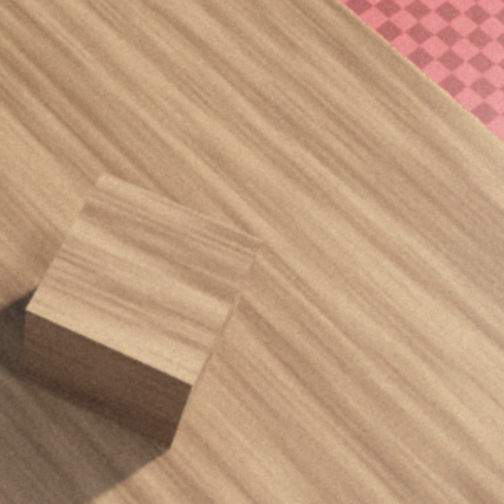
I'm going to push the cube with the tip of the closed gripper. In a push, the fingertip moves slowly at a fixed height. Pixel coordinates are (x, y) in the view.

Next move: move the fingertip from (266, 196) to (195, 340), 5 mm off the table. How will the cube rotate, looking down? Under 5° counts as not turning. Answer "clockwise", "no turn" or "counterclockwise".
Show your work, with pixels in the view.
In the view, it goes mostly down.
The center of mass is at (137, 314). Projected to the push's height, it's at (130, 342).
The push's line passes right of the center of mass.
Pushing down, right of the center of mass, turns it clockwise.
Answer: clockwise
